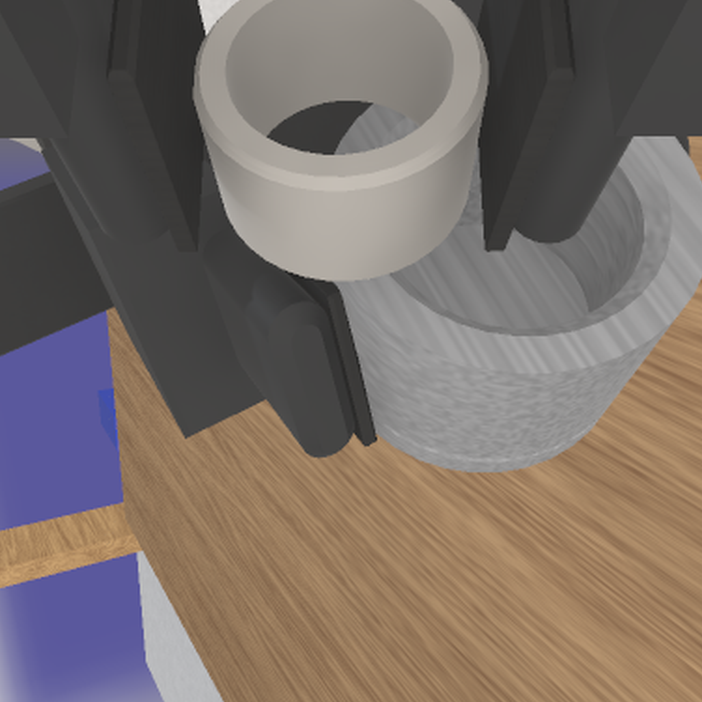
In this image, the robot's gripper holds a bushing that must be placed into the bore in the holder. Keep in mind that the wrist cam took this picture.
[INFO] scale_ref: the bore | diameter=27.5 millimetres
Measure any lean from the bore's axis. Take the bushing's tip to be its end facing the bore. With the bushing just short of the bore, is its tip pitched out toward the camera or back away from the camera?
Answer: Back away from the camera
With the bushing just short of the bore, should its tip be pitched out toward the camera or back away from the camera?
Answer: Out toward the camera
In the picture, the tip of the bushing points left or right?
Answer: right
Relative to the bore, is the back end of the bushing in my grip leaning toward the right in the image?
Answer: No
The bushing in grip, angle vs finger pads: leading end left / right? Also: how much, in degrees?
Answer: Right, 2°
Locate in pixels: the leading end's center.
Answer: (344, 174)
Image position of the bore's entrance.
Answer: (515, 201)
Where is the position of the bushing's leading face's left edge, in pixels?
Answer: (223, 161)
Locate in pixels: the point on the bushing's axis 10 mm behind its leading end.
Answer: (340, 100)
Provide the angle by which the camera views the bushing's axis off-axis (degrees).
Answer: 40°
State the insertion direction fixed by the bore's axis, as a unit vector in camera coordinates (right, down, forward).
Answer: [0.01, 0.39, 0.92]
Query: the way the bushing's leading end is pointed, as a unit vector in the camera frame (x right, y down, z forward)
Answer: [0.04, 0.37, 0.93]
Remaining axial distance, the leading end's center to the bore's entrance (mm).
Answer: 0.7 mm
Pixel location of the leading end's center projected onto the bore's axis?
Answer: (516, 197)
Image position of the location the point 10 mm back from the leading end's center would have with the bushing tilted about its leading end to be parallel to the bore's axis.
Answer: (344, 98)
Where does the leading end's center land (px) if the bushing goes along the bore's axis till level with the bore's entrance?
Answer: (344, 178)
